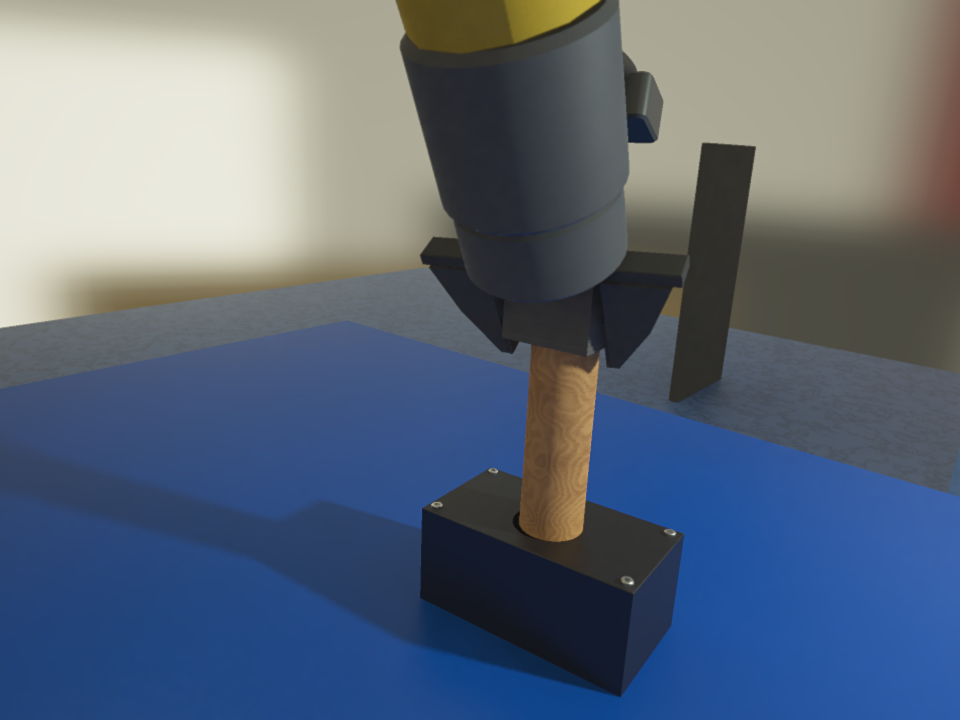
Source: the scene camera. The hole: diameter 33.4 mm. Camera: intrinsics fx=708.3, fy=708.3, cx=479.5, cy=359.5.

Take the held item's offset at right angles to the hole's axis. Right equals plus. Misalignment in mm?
3 mm

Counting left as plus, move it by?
3 mm
